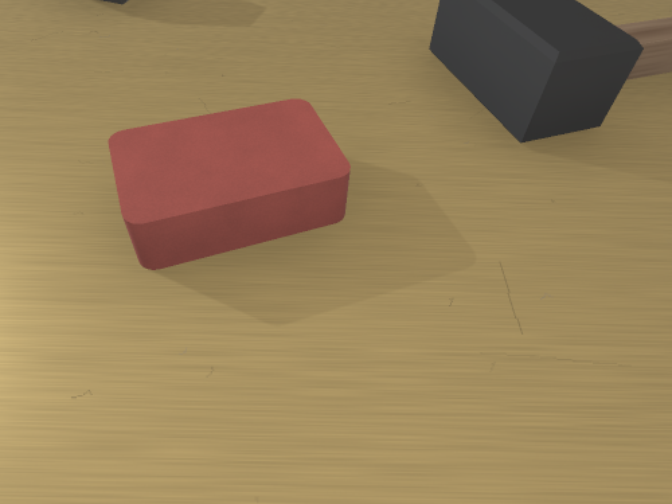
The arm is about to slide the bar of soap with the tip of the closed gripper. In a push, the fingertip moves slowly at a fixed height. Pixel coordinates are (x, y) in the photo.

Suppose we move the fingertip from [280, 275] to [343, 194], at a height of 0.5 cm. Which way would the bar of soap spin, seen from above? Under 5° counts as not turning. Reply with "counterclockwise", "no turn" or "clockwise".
counterclockwise
